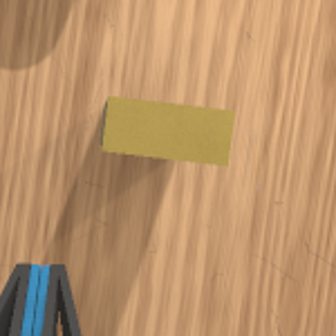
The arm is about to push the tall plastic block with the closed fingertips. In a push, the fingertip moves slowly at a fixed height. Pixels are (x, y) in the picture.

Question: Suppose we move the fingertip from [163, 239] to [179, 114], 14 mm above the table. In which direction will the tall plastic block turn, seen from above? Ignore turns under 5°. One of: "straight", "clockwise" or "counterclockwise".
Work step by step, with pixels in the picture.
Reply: In the picture, it goes mostly up.
The center of mass is at [152, 129]. Projected to the push's height, it's at [143, 129].
The push's line passes right of the center of mass.
Pushing up, right of the center of mass, turns it counterclockwise.
Answer: counterclockwise
